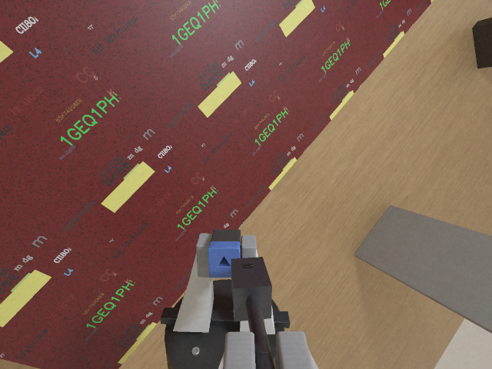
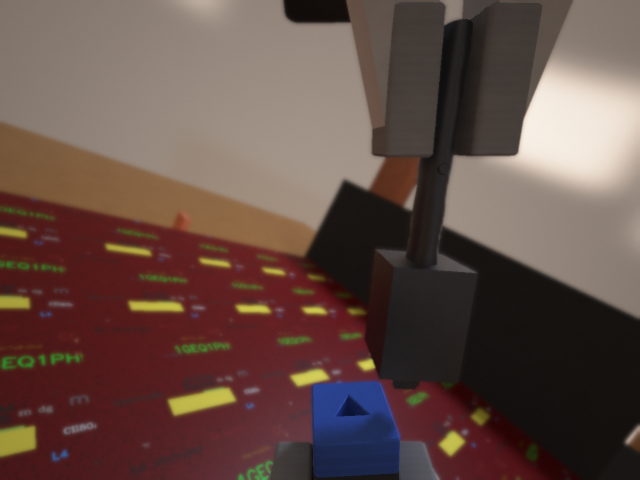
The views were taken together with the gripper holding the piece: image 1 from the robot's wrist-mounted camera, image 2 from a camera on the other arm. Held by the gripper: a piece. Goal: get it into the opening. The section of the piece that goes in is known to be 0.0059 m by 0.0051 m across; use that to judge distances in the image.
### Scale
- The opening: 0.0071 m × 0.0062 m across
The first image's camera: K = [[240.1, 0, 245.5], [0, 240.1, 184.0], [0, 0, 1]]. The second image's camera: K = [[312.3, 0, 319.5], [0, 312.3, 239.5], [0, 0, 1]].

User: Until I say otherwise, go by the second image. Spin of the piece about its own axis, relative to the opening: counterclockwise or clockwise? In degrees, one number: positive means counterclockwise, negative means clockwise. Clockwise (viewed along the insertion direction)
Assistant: 0
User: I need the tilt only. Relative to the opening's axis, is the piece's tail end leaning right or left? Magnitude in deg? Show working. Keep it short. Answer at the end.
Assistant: Tip at (402, 385)
50 mm back along its center line: (436, 152)
If it were straight, that would be at (410, 150)
The difference has a component of 27.9 px right
At about 5.45 px/mm, that's 27.9 / 5.45 = 5.1 mm
Its tail end leans asin(5.1 / 50) = 6° that way, so its tip points left
Answer: 6° right
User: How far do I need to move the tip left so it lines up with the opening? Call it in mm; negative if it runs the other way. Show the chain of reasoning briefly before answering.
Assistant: Tip at (402, 385), opening at (350, 407)
Gap along the axis ≈ 3.8 mm
Pushed straight in, it lands at (401, 400)
Its miss has a component of 51.2 px right
Scale that way ≈ 4.65 px/mm
Offset = 51.2 / 4.65 = 11.0 mm
Answer: 11.0
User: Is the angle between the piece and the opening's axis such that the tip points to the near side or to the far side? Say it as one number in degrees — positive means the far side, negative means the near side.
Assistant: -2
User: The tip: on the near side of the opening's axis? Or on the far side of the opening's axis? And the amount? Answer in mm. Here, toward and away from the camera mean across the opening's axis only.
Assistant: 4.1 mm to the far side
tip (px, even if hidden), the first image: (245, 264)
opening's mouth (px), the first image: (224, 263)
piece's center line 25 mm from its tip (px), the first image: (251, 297)
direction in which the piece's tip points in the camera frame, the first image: [-0.10, -0.23, 0.97]
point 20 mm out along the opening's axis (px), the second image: (350, 322)
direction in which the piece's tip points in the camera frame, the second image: [-0.09, 0.98, 0.17]
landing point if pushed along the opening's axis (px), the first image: (245, 260)
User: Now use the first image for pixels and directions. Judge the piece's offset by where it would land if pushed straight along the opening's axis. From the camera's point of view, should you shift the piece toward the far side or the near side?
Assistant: The far side
